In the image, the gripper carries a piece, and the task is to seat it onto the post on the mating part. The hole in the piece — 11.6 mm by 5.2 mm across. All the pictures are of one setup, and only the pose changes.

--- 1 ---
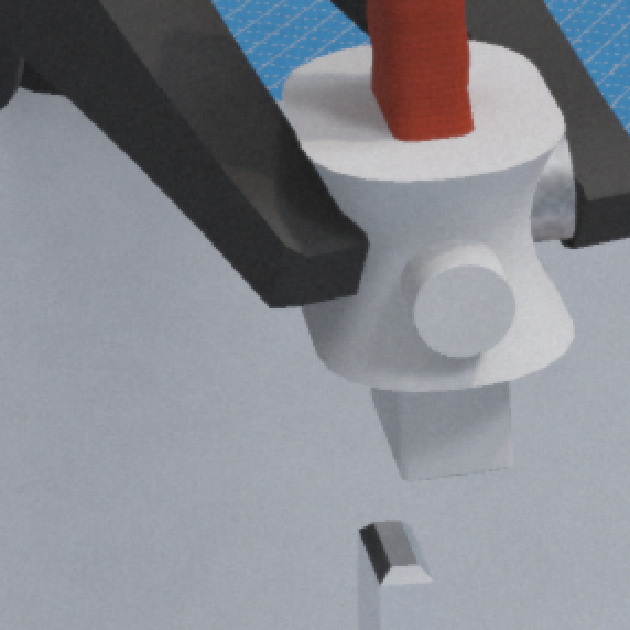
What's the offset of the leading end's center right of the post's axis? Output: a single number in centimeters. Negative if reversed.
0.4
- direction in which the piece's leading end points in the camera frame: [0.01, 0.92, 0.40]

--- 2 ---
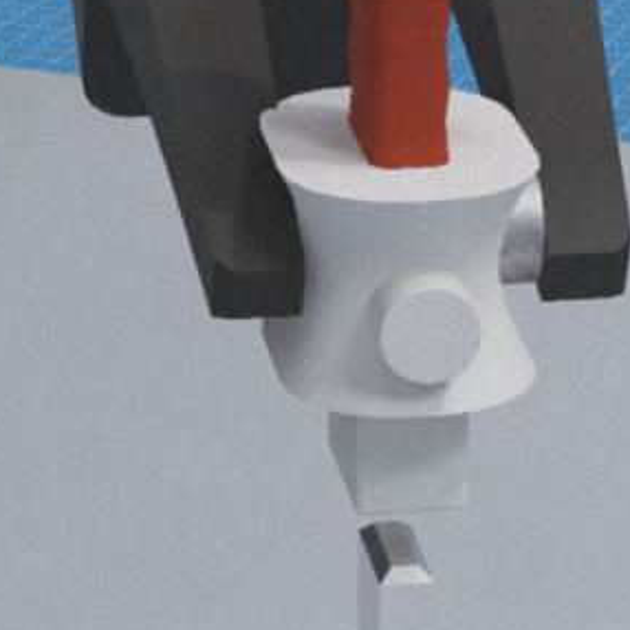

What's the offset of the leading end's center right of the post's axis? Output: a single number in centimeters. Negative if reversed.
0.0
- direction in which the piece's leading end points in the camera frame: [-0.04, 0.94, 0.33]

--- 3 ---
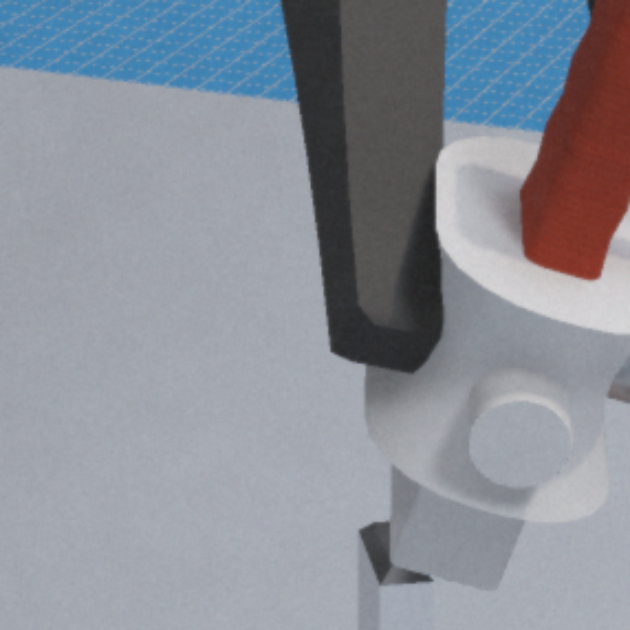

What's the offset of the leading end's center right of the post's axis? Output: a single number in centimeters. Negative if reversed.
0.4
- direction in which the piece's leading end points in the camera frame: [-0.36, 0.84, 0.40]

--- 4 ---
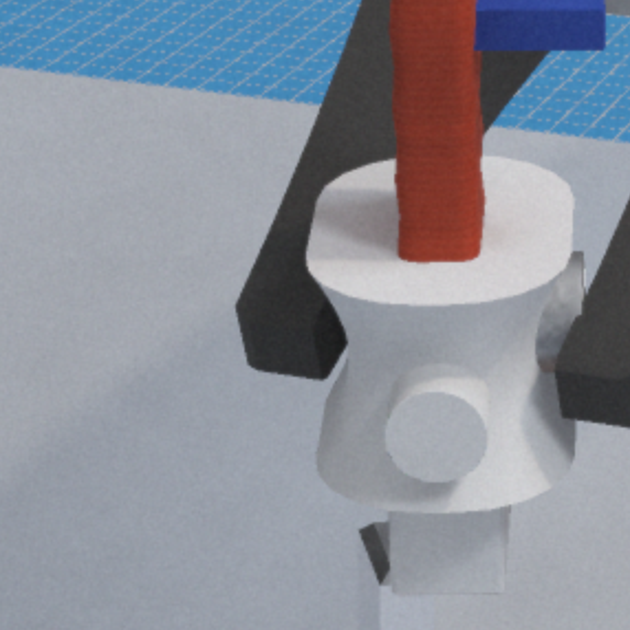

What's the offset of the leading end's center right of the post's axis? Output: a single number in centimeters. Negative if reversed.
0.4
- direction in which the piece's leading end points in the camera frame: [-0.01, 0.92, 0.40]

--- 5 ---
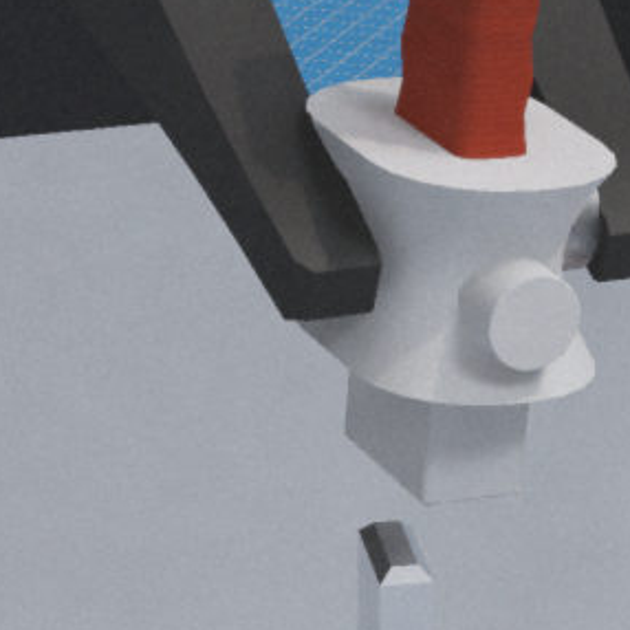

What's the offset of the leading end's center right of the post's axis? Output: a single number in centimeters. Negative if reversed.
0.3
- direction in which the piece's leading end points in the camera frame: [-0.11, 0.95, 0.30]

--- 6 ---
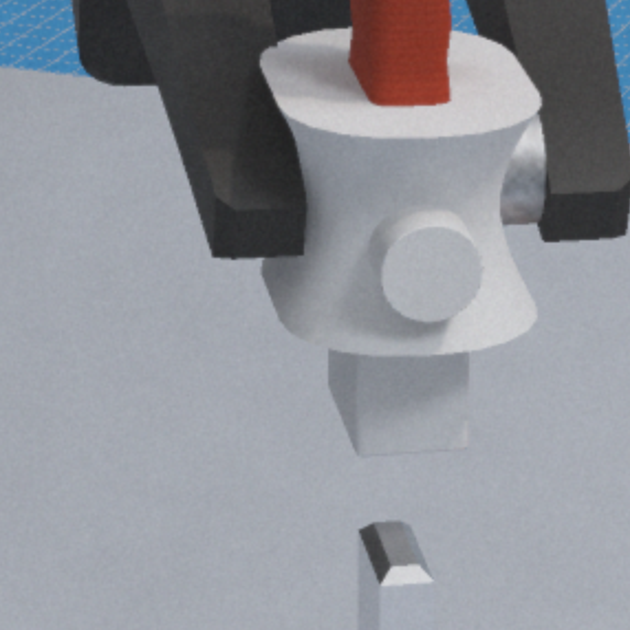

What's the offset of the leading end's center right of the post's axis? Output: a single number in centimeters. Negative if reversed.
0.0
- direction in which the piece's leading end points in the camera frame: [-0.04, 0.94, 0.33]

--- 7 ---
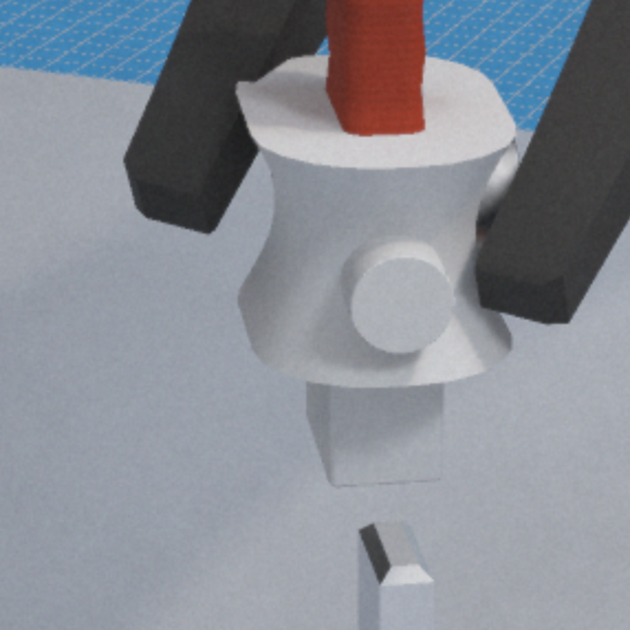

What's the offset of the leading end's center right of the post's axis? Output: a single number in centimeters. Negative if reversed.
-0.2
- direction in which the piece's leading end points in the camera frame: [-0.04, 0.94, 0.33]
